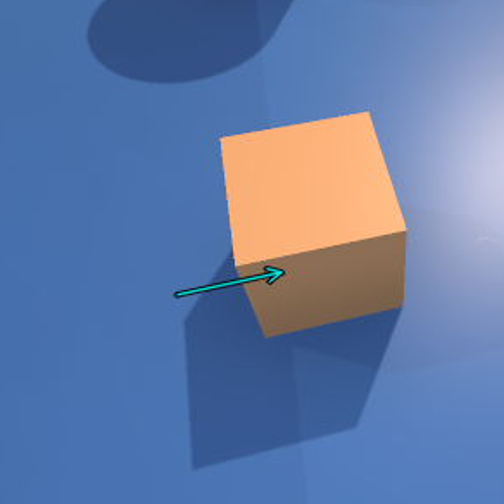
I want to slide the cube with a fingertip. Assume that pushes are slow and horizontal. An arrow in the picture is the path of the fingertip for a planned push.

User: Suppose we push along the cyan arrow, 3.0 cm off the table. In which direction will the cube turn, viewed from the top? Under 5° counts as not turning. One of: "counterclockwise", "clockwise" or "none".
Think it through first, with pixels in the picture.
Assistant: The push goes from (177, 294) to (281, 272).
In the picture, it goes mostly right.
The center of mass is at (316, 226). Projected to the push's height, it's at (313, 212).
The push's line passes below the center of mass.
Pushing right, below the center of mass, turns it counterclockwise.
Answer: counterclockwise
